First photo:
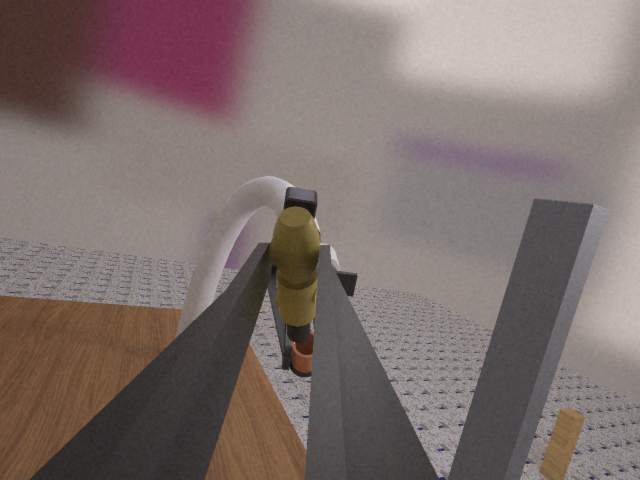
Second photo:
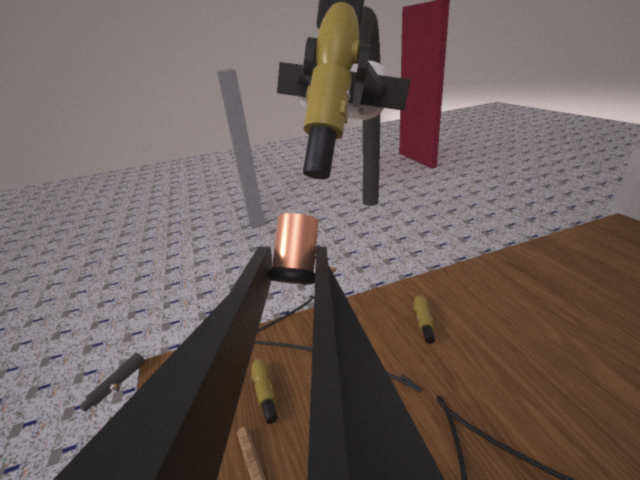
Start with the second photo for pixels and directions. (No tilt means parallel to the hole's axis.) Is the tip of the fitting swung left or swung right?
It's swung left.
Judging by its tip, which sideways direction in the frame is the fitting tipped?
Left
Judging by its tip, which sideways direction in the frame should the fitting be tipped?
Right
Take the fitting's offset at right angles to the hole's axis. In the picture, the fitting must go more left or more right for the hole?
More left
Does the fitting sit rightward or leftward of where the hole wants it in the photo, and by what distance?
Rightward, 5.4 mm
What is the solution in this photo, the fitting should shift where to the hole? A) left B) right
A
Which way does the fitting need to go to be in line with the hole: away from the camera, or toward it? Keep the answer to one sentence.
It needs to go toward the camera.
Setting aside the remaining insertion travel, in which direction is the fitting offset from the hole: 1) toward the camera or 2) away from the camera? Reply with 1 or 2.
2
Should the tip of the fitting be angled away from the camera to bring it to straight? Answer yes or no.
no
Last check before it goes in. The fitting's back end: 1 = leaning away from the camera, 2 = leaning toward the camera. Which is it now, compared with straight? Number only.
2
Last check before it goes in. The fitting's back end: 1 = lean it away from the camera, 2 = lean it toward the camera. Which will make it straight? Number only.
1
